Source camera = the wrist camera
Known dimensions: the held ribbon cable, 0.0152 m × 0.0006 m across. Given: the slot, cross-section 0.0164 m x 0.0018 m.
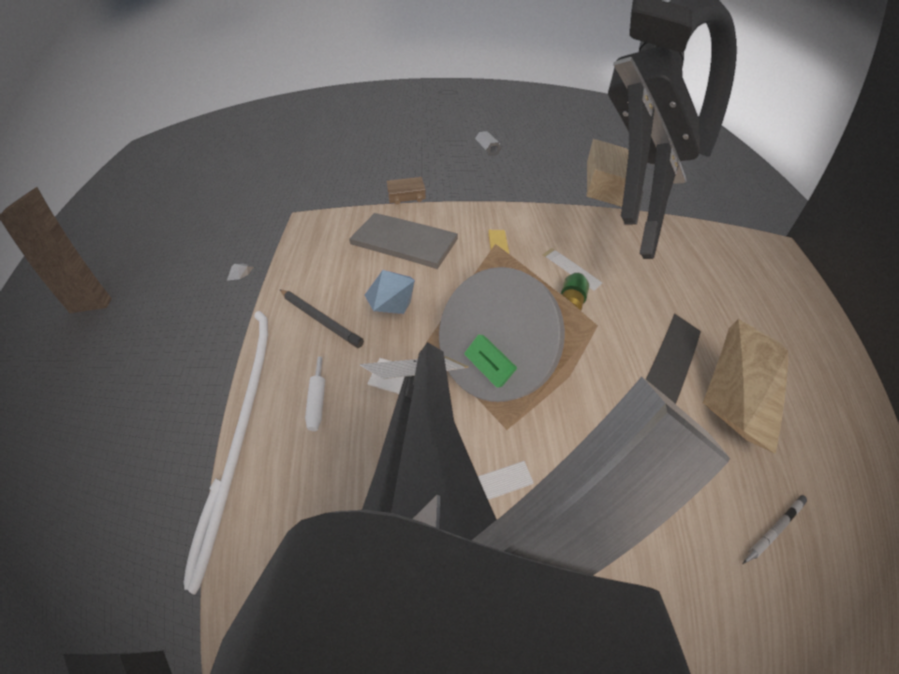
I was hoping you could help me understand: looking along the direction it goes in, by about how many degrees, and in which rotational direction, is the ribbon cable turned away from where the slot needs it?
21° counterclockwise

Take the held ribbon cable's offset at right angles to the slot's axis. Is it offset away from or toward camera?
Away

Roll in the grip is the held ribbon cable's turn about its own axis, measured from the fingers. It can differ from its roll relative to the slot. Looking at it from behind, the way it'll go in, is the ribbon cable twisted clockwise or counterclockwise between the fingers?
counterclockwise

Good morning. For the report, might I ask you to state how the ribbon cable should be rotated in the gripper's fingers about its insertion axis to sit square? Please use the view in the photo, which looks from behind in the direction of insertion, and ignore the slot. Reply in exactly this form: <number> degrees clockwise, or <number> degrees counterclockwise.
21 degrees clockwise

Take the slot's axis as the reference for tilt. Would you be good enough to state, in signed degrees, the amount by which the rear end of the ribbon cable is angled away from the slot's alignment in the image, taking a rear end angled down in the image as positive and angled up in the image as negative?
+4°

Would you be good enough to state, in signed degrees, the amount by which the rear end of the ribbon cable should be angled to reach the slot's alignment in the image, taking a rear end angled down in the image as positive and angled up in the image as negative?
-4°

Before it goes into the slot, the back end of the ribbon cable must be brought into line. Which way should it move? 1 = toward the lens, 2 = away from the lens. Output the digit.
1
